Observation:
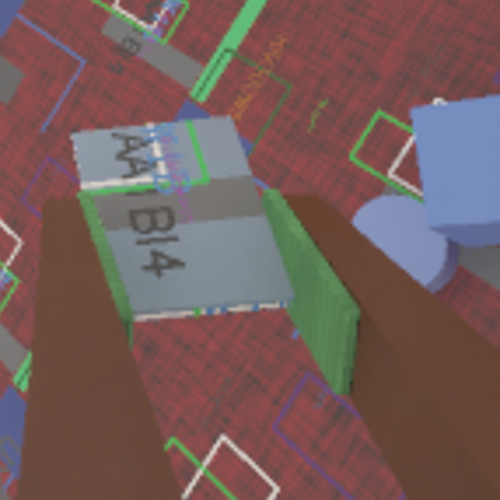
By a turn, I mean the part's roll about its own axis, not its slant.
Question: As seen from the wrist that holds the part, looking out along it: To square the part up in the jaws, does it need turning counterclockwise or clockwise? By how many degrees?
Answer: 8° clockwise

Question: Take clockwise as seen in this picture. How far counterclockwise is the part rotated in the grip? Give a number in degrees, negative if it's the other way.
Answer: +8

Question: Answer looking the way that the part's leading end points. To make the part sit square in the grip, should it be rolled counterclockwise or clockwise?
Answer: Clockwise

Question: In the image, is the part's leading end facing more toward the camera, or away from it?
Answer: Away

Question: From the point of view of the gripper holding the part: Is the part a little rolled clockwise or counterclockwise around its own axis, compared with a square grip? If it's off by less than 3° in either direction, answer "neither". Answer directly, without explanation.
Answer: Counterclockwise
